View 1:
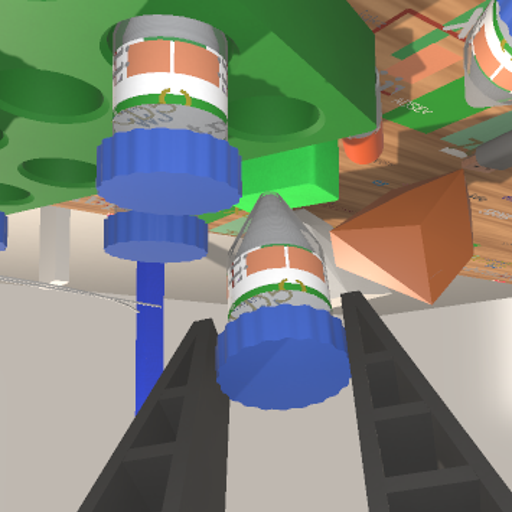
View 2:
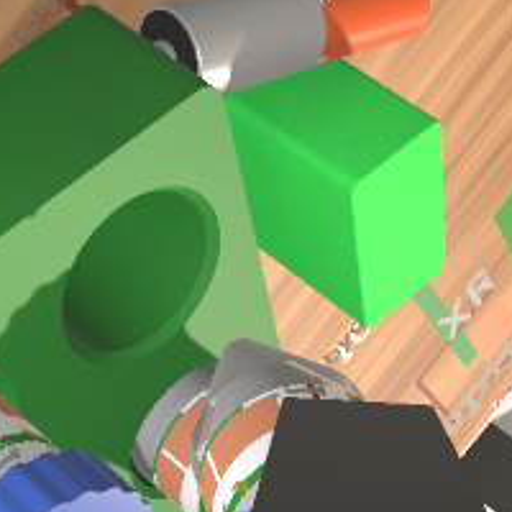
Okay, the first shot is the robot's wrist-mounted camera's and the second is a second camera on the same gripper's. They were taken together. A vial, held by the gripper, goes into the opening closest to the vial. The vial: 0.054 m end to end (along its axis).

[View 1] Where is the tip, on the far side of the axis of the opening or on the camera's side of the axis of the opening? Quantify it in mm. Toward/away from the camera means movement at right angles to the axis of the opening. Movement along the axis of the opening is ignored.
0 mm

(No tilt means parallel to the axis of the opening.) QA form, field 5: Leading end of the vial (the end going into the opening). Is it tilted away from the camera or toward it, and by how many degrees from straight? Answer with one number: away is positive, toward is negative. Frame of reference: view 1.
30°

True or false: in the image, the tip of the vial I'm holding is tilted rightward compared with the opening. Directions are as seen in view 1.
False

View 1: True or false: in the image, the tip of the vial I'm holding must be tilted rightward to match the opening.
True
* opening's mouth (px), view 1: (269, 121)
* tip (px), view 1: (269, 199)
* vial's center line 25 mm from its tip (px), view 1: (276, 273)
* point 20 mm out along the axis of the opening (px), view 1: (270, 196)
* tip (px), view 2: (241, 357)
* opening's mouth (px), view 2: (143, 279)
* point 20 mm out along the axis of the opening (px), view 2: (236, 353)
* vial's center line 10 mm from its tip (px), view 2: (259, 395)
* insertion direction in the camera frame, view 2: [-0.70, -0.60, 0.39]
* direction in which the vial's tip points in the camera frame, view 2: [-0.31, -0.62, 0.72]
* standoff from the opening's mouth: 21 mm
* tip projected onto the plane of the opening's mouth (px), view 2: (145, 279)
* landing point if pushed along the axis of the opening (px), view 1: (269, 121)

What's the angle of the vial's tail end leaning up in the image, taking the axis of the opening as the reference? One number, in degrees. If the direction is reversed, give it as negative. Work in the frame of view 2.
-14

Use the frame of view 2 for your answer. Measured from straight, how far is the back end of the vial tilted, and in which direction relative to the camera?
27°, toward the camera

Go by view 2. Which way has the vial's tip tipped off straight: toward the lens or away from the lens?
Away from the lens, by 27°.
